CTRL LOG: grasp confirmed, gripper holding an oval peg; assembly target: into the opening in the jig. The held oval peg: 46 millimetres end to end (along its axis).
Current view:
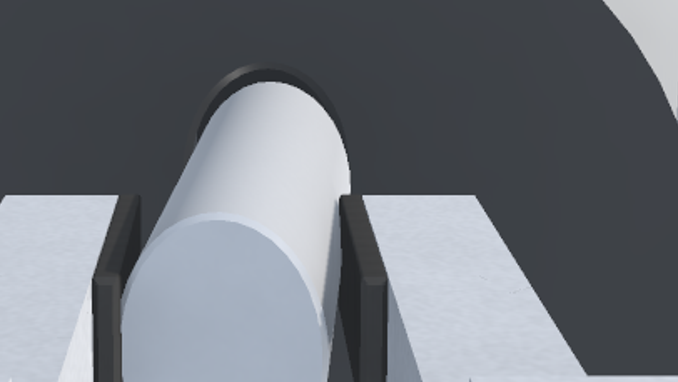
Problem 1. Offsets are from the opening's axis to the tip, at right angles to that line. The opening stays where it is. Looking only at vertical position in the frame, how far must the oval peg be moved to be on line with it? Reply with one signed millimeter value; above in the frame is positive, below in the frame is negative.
-1.0 mm
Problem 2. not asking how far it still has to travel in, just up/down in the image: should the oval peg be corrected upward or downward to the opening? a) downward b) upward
a
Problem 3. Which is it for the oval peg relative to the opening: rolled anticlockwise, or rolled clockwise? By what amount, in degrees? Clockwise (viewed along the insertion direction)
1.0° anticlockwise
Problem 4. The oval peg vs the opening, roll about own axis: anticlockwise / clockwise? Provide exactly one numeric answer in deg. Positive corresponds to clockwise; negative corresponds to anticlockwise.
-1.0
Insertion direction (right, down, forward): [0.00, -0.15, 0.99]
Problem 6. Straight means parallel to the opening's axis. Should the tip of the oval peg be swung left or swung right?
It should be swung left.
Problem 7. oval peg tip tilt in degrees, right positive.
6.5
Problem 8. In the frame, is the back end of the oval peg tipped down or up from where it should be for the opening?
down
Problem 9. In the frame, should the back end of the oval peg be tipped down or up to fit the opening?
up
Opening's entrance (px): (266, 170)
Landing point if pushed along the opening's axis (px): (269, 163)
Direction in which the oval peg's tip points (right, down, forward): [0.11, -0.20, 0.97]
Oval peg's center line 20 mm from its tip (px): (253, 246)
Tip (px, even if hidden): (271, 185)
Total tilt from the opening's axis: 7.3°
